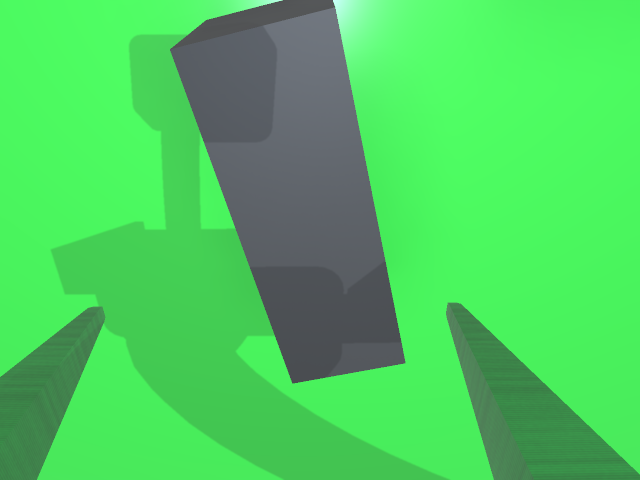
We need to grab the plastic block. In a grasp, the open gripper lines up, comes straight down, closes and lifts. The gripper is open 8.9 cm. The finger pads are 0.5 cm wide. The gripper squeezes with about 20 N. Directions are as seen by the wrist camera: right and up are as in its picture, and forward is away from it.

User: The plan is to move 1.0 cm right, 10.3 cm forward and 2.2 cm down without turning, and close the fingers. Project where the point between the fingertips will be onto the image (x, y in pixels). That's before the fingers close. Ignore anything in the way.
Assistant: (316, 326)

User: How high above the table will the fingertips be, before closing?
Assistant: 2.2 cm

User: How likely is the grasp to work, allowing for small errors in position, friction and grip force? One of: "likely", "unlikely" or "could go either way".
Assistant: unlikely

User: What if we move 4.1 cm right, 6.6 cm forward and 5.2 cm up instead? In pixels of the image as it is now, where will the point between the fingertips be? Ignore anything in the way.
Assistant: (396, 152)

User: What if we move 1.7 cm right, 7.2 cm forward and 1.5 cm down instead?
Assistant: (334, 322)

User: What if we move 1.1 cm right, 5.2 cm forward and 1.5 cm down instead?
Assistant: (318, 332)

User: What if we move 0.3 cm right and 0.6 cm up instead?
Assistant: (287, 285)

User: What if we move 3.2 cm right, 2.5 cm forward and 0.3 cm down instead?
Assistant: (386, 306)

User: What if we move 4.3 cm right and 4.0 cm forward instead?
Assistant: (413, 293)

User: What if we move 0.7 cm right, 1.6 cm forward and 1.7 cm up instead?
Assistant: (305, 242)

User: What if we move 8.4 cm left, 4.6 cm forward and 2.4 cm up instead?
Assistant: (48, 223)
